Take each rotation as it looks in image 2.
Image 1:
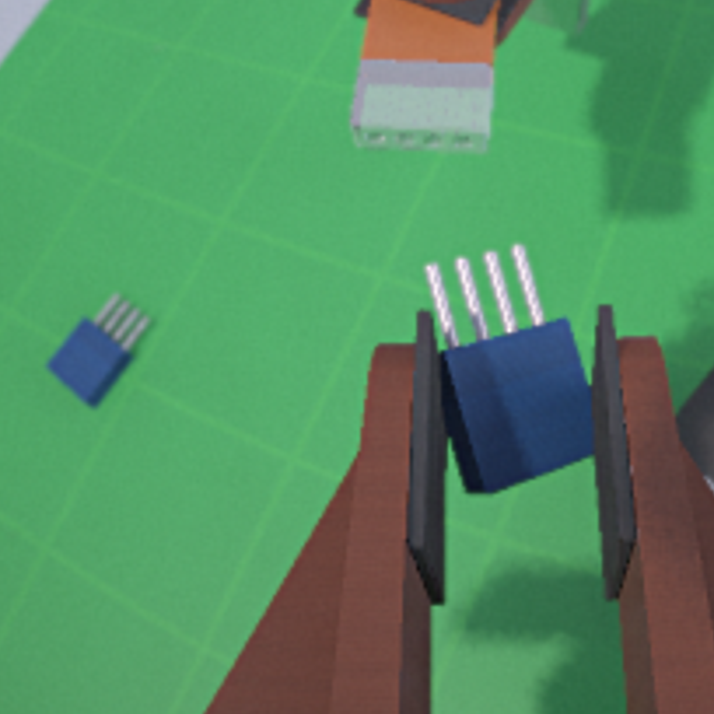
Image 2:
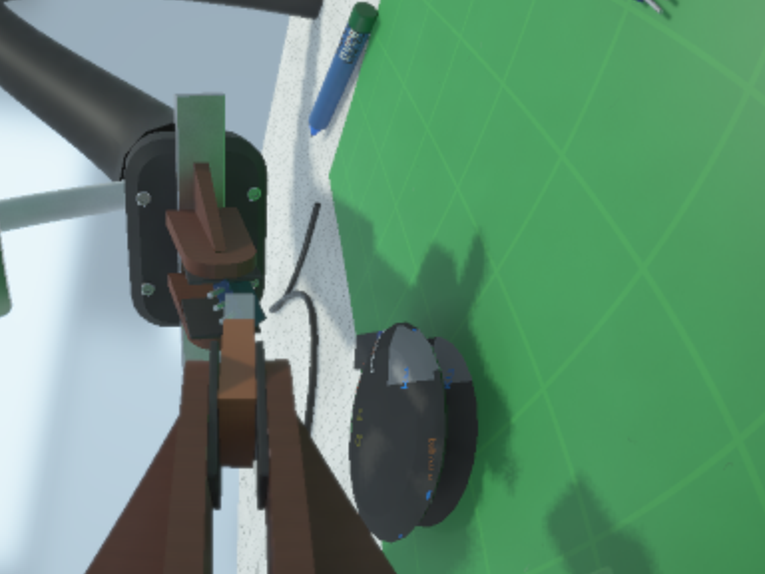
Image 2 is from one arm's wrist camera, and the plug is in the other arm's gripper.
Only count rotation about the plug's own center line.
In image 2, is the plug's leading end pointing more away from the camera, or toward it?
Toward
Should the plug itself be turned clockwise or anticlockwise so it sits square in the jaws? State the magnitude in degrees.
32° clockwise
